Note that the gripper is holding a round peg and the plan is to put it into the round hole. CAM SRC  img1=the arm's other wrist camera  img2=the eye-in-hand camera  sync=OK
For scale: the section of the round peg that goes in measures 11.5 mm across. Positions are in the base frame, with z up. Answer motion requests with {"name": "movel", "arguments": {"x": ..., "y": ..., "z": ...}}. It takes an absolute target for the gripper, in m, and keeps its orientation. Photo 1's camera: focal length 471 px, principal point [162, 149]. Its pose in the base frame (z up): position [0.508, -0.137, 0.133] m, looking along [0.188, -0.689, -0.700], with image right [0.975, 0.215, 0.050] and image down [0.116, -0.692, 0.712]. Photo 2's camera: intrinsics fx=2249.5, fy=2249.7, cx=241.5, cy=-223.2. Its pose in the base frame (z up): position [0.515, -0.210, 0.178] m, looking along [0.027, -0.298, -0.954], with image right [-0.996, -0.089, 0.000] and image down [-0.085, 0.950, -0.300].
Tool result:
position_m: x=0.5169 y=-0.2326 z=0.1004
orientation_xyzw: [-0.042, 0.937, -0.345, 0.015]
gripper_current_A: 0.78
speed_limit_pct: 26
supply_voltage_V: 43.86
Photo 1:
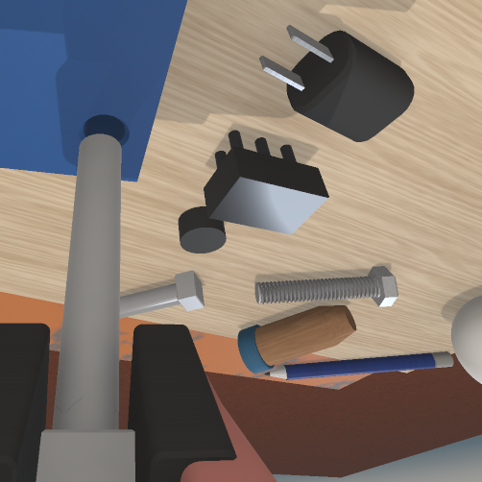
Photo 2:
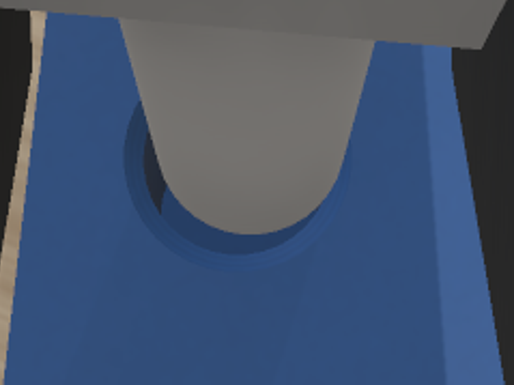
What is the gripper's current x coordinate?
0.5169
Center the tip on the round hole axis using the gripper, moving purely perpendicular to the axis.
{"name": "movel", "arguments": {"x": 0.5177, "y": -0.2323, "z": 0.1004}}
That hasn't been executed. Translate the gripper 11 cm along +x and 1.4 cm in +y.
{"name": "movel", "arguments": {"x": 0.6269, "y": -0.2186, "z": 0.1004}}
